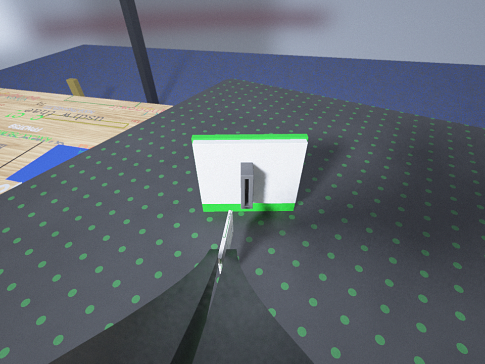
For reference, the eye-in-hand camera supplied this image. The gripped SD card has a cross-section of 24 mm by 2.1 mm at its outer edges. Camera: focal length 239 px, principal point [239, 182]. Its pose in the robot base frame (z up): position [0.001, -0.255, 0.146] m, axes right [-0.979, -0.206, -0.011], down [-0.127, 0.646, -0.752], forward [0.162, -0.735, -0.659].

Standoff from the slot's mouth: 11 mm
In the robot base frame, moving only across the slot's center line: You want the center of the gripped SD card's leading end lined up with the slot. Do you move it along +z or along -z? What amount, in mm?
14 mm +z
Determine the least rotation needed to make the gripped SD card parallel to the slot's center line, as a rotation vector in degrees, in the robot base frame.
[5, 1, 9]
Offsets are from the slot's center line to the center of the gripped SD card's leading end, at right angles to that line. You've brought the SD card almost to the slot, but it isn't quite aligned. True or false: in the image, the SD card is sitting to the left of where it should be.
True
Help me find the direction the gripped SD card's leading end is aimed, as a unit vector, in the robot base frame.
[0.04, -0.99, 0.10]
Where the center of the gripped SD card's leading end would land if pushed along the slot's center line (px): [231, 208]
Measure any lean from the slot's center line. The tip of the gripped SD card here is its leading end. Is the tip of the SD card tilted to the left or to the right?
The tip is tilted to the right.
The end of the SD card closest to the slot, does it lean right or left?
It leans right.
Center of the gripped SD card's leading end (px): [231, 221]
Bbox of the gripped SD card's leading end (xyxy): [229, 209, 233, 231]
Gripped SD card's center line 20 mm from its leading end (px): [225, 248]
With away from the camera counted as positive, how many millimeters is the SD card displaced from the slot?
14 mm
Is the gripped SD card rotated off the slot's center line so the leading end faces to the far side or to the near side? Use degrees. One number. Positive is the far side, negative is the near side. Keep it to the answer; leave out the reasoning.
-6
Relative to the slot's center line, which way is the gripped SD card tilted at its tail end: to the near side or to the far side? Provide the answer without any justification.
Far side
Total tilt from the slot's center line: 11°
